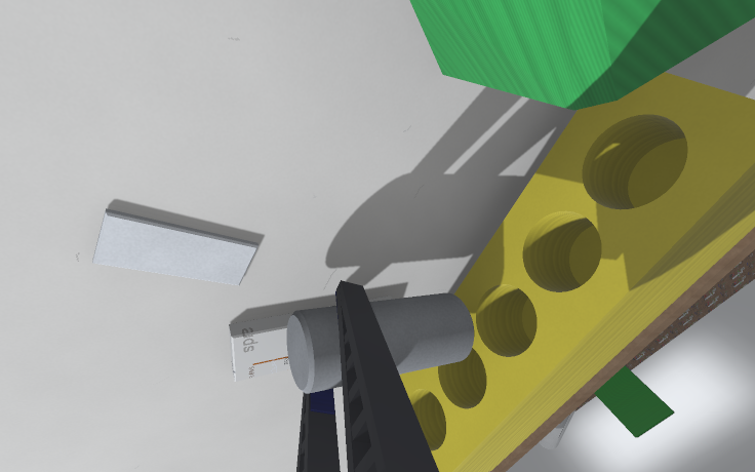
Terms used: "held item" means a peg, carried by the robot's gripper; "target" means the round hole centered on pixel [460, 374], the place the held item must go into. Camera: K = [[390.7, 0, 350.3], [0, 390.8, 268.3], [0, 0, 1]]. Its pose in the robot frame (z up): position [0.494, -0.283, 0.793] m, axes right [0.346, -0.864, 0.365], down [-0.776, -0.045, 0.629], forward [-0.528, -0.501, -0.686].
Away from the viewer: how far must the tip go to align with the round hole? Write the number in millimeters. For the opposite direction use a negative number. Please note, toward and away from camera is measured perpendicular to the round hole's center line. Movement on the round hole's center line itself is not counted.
10.3
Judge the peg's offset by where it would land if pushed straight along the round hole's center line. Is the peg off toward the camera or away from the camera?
toward the camera
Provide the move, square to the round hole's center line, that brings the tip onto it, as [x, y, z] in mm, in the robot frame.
[-19.3, 0.3, 8.1]
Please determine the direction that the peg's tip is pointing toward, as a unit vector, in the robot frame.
[0.15, -0.99, 0.01]
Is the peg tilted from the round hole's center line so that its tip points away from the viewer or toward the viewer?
Toward
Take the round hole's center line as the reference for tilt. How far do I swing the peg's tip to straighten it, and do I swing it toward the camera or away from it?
8°, away from the camera
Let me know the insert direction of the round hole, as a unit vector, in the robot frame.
[-0.02, -1.00, 0.00]
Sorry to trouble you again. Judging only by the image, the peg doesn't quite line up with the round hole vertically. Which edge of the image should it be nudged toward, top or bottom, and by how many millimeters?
Bottom, 18.2 mm
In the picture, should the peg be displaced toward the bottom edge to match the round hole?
Yes
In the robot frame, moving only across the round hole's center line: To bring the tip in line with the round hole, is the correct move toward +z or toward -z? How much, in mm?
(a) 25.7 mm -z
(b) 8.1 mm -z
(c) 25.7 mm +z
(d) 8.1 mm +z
d
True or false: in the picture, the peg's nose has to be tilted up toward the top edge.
False
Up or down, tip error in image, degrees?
Up 6°
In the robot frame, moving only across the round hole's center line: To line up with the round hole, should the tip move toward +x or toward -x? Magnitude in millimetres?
-x, 19.3 mm
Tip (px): (452, 326)
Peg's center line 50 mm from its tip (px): (327, 347)
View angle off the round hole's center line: 44°
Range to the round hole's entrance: 16.7 cm
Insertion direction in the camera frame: [0.86, 0.06, 0.51]
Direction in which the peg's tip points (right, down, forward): [0.91, -0.07, 0.41]
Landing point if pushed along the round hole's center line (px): (474, 326)
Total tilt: 10°
